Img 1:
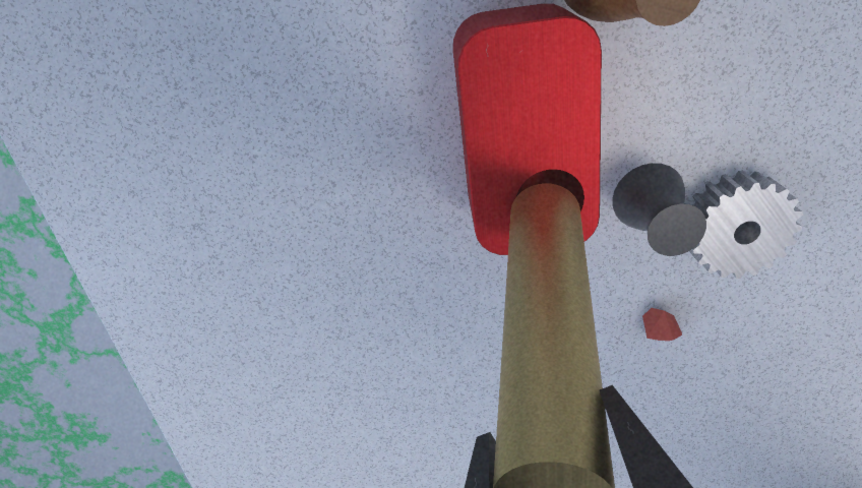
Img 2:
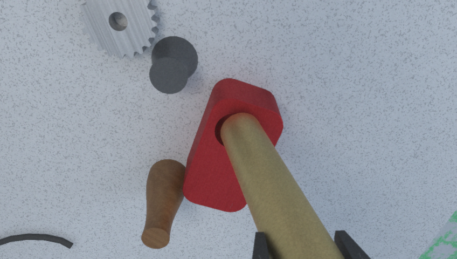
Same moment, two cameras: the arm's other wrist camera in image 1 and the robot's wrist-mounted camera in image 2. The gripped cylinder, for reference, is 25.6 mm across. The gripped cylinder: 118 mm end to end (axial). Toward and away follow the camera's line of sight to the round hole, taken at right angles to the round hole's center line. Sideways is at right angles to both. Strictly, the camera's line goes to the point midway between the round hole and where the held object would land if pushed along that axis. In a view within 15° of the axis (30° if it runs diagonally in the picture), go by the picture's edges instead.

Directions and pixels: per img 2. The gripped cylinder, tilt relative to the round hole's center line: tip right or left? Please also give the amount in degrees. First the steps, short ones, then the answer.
Tip at [240, 131]
50 mm back along its center line: [263, 176]
If it were straight, that would be at [245, 178]
The difference has a component of 18.4 px right
At about 1.97 px/mm, that's 18.4 / 1.97 = 9.3 mm
Its back end leans asin(9.3 / 50) = 11° that way, so its tip points left
Answer: 11 deg left

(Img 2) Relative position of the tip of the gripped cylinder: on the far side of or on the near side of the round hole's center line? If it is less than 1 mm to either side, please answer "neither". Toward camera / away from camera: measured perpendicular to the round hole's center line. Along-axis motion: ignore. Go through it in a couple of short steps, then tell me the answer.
Img 2: tip at [240, 131], round hole at [234, 131]
Img 1: tip at [545, 213], round hole at [549, 201]
Let g be the gap along the axis, d the offset away from img 2's camera, and s the offset to the right in img 2
s ≈ 3.6 mm
In img 2 it looks 0.0 mm out along the axis: 0.48 g + 0.88 d - 0.01 s = 0.0
In img 1 it looks 3.4 mm out along the axis: 0.46 g - 0.89 d + 0.07 s = 3.4
Solving: g = 3.4 mm, d = -1.8 mm
Answer: Near side

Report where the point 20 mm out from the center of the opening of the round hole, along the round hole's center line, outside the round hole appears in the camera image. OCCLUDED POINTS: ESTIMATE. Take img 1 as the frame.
[561, 225]

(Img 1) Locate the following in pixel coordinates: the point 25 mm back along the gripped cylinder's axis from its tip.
[546, 251]

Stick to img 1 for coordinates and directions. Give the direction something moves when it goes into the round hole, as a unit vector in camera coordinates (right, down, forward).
[-0.02, -0.48, 0.88]

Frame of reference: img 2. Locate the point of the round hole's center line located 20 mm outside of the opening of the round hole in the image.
[235, 147]

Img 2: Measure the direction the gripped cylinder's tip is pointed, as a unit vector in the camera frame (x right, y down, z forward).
[-0.20, -0.46, 0.87]

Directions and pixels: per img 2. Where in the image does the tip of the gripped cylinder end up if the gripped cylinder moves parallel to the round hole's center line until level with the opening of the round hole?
[240, 128]

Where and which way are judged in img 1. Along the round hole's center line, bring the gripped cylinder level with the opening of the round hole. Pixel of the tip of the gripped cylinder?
[543, 209]
